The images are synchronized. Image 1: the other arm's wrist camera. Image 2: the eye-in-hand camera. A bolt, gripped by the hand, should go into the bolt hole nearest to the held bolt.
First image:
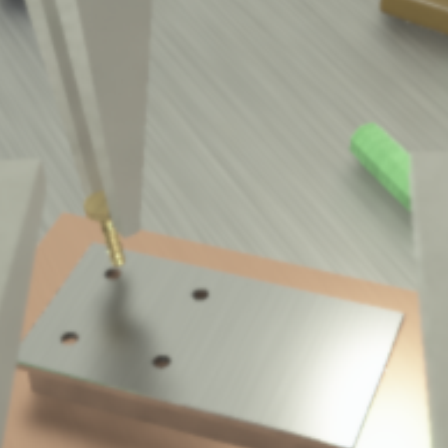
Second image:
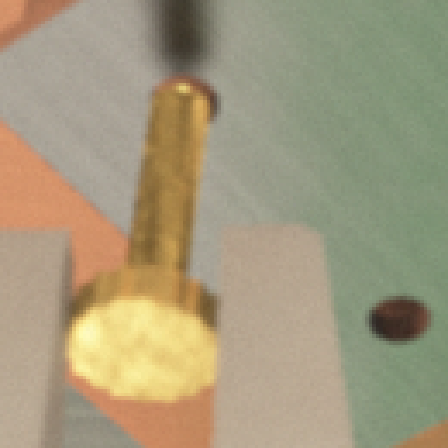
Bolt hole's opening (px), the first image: (112, 273)
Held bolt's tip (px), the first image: (118, 262)
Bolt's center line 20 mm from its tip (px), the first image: (102, 204)
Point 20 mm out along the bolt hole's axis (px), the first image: (105, 216)
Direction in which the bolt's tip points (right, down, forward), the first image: [0.11, 0.77, 0.63]
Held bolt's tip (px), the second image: (180, 106)
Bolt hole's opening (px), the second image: (184, 103)
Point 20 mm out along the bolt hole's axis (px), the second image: (174, 310)
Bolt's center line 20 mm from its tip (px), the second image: (146, 339)
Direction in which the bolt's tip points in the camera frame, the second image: [0.07, -0.76, 0.65]
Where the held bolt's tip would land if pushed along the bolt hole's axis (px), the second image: (181, 77)
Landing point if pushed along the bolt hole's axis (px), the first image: (119, 270)
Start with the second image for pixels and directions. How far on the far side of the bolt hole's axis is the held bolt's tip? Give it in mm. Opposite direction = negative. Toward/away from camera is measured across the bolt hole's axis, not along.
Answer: -2
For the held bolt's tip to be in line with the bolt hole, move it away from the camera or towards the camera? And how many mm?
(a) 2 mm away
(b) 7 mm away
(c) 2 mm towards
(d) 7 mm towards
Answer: a
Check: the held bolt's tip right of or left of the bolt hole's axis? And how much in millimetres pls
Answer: 0 mm
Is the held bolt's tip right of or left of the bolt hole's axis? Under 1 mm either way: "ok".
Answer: ok
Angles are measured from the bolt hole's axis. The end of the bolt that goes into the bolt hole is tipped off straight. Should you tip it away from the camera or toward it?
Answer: away
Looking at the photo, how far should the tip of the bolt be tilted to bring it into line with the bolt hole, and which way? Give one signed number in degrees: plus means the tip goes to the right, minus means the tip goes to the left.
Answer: -4°
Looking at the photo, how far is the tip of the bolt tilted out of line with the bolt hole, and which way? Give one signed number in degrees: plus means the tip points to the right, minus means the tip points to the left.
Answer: 4°
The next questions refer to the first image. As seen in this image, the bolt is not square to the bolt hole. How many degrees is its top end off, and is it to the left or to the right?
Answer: 6 degrees, to the left
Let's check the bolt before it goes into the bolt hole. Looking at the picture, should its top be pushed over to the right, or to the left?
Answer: Right
